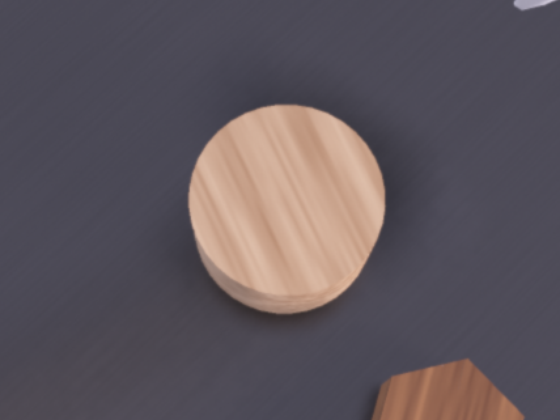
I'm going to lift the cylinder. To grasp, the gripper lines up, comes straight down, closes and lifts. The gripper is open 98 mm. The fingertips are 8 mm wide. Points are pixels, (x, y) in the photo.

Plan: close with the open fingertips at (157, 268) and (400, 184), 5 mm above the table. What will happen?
It's held firmly, and lifts cleanly.
